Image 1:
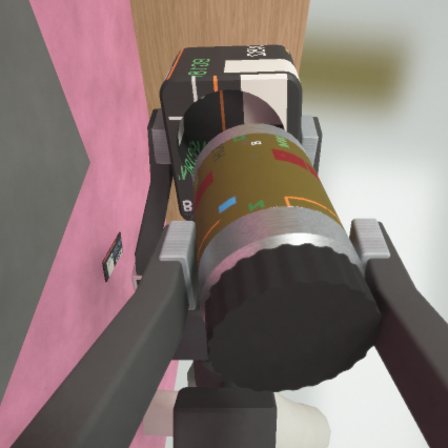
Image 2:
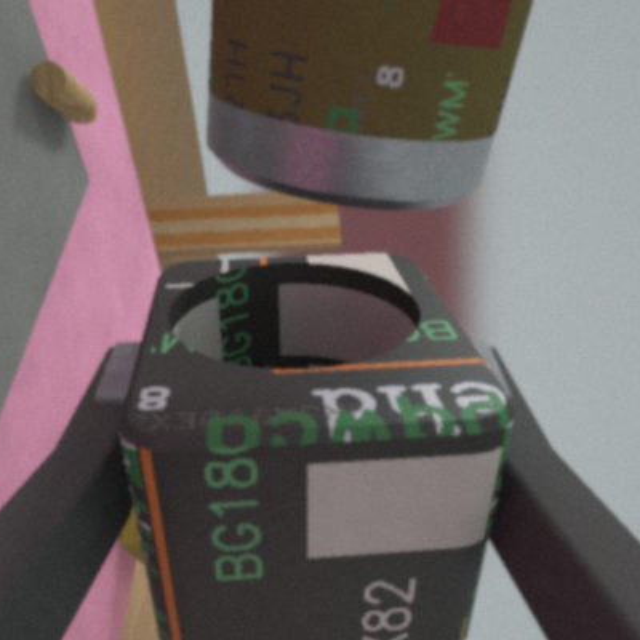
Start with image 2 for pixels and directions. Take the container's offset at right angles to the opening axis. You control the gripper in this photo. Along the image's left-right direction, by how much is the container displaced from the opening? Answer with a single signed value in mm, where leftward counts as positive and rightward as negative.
-8 mm
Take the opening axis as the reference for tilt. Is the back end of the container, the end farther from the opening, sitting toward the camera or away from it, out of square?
Toward the camera
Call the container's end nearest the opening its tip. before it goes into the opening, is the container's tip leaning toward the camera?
no
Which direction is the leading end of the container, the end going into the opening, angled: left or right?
left
